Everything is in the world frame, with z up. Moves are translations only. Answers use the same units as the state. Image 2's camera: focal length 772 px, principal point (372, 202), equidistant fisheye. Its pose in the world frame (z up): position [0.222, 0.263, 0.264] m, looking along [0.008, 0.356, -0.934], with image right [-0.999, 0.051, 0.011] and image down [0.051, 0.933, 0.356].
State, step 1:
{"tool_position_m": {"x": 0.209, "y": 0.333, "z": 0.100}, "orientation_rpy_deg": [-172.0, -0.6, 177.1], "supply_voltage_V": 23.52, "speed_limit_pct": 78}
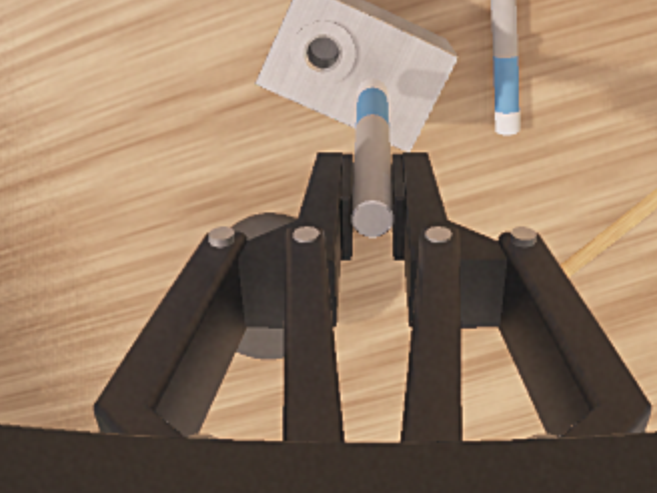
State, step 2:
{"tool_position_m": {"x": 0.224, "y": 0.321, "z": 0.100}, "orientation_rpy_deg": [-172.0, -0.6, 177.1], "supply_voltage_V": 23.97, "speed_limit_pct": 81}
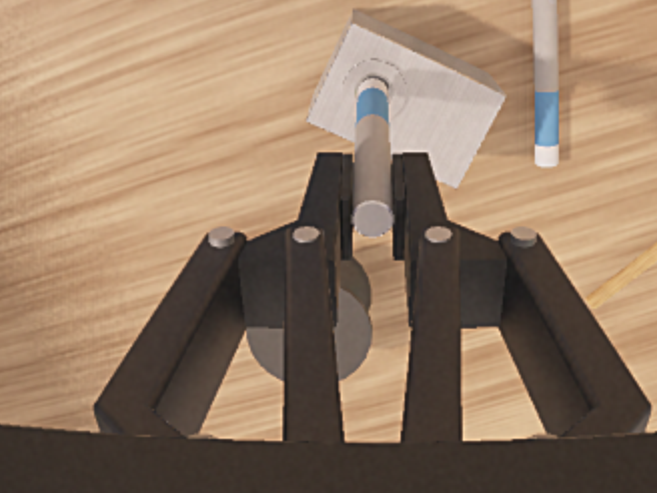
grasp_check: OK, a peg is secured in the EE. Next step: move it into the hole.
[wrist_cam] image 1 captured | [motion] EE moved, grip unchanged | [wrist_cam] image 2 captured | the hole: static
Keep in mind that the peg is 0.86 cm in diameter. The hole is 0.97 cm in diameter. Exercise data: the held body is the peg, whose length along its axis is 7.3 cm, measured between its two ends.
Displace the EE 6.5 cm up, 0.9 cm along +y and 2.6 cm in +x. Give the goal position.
{"x": 0.250, "y": 0.330, "z": 0.165}

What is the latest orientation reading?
[-172.0, -0.6, 177.1]

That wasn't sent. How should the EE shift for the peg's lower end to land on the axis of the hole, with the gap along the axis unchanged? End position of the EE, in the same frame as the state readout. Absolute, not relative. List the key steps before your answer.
Now at {"x": 0.224, "y": 0.321, "z": 0.100}
Move by {"x": 0.000, "y": 0.002, "z": 0.000}
x: 0.224 + 0.000 = 0.224
y: 0.321 + 0.002 = 0.323
z: 0.100 + 0.000 = 0.100
Answer: {"x": 0.224, "y": 0.323, "z": 0.100}
